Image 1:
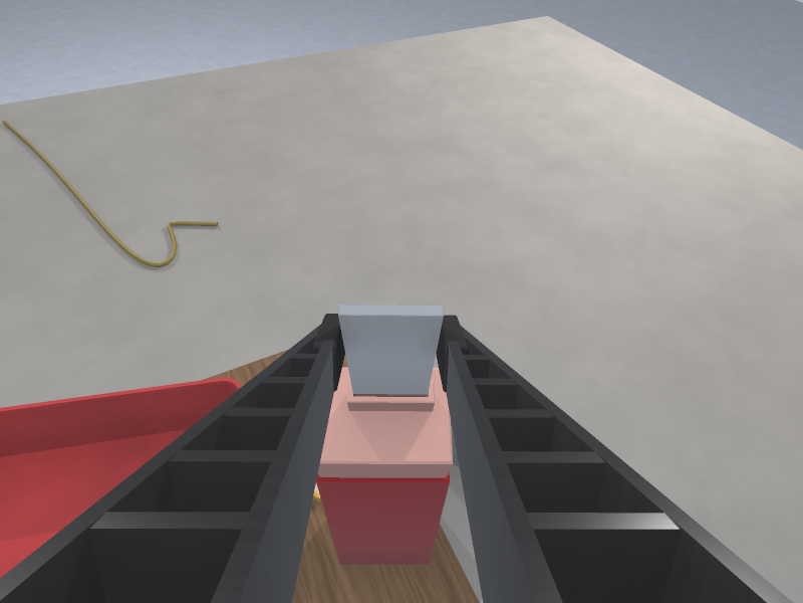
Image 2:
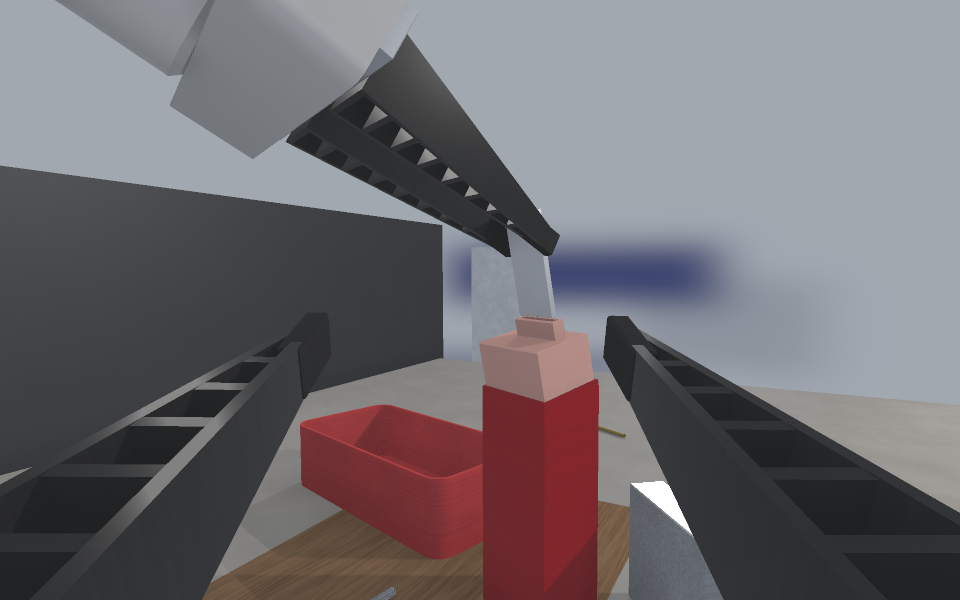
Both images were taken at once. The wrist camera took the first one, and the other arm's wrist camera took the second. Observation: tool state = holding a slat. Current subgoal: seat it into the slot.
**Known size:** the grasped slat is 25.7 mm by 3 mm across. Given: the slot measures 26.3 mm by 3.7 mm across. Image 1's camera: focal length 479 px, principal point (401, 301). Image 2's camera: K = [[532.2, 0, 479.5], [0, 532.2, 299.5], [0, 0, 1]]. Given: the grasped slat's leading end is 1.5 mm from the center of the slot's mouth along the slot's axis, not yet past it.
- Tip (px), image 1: (390, 390)
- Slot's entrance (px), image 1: (391, 391)
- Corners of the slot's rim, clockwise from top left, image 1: (353, 386), (428, 386), (428, 397), (353, 396)
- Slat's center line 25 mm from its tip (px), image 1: (390, 361)
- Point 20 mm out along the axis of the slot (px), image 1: (391, 369)
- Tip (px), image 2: (537, 316)
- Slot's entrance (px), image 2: (538, 318)
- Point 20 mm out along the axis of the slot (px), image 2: (532, 282)
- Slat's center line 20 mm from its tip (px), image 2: (532, 279)
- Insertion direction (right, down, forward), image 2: [0.16, 0.97, 0.17]
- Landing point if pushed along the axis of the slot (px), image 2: (538, 318)
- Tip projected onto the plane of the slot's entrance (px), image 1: (390, 391)
